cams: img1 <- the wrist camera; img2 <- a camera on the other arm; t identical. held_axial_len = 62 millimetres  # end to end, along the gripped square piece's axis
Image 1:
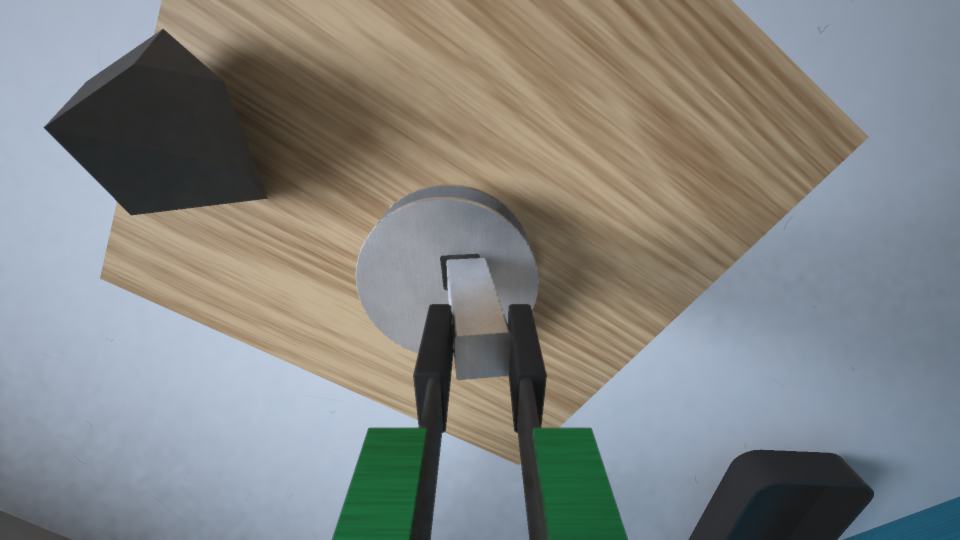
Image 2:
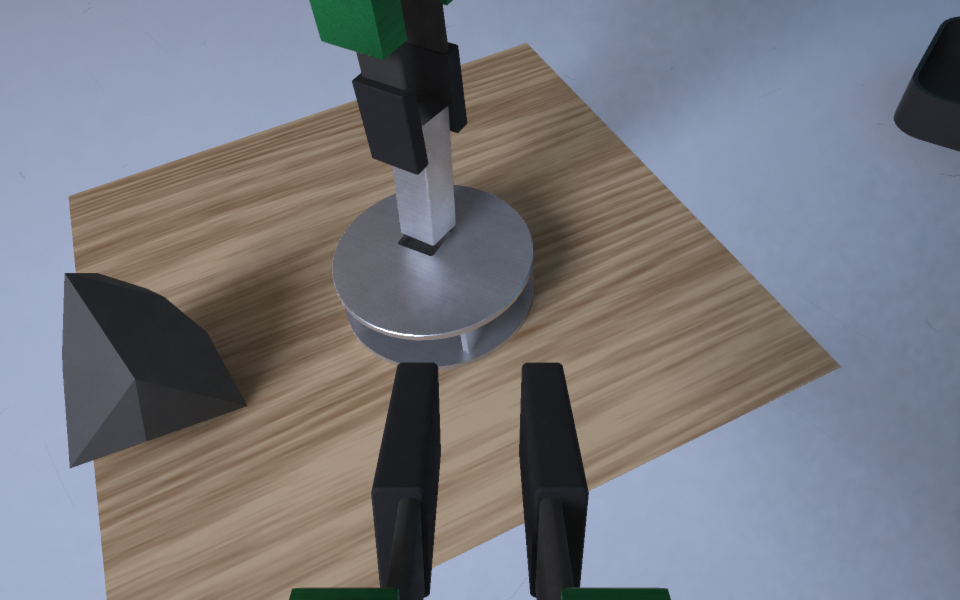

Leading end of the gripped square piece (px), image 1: (466, 276)
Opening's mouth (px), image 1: (461, 272)
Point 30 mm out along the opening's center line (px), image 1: (458, 303)
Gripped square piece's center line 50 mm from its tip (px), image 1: (478, 336)
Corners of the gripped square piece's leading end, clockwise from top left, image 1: (446, 259), (485, 257), (485, 292), (448, 294)
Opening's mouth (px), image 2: (425, 236)
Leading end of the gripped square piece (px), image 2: (428, 227)
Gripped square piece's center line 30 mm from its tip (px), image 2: (423, 174)
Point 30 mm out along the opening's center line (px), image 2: (415, 189)
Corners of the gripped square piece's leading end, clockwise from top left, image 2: (400, 232), (424, 210), (456, 223), (433, 246)
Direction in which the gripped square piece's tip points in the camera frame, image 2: [0.02, 0.70, 0.71]
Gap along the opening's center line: 0.34 cm
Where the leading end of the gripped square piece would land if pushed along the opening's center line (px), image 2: (429, 232)
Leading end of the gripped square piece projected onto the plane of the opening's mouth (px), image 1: (466, 273)
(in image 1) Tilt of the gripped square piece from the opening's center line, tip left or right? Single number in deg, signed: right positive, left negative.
-7.1
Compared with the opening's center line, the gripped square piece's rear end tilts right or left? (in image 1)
Right
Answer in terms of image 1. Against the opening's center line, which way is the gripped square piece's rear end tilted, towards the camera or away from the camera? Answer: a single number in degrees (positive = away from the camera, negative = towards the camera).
-1.2
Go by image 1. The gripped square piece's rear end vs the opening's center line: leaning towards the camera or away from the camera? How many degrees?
Towards, 1.2°
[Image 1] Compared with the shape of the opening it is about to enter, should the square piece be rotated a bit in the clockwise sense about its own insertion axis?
No
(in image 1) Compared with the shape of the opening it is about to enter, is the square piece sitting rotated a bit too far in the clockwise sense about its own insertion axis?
Yes
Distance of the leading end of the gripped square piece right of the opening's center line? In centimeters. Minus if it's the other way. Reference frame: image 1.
0.28
